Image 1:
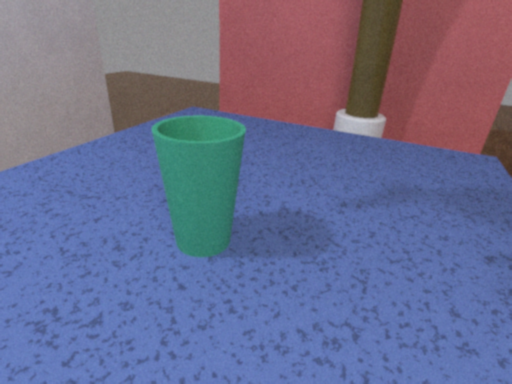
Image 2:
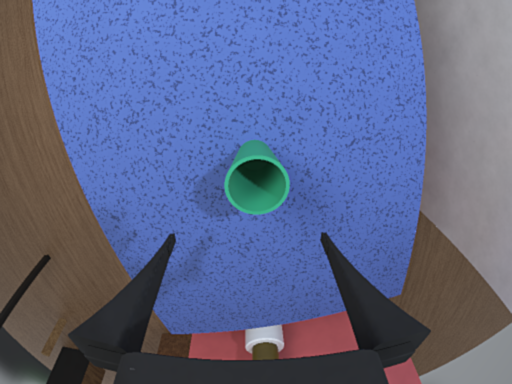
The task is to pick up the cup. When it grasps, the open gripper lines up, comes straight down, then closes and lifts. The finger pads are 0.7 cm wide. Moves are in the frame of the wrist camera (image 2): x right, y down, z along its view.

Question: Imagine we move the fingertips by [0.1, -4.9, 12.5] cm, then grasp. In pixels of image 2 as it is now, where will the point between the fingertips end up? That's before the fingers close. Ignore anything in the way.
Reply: [252, 173]

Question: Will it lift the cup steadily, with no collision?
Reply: Yes

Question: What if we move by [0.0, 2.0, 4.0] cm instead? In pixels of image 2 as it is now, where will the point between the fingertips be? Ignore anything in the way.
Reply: [249, 253]

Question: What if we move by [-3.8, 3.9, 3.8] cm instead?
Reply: [203, 275]

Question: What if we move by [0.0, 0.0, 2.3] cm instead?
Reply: [249, 231]

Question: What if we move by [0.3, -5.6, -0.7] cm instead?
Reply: [253, 146]
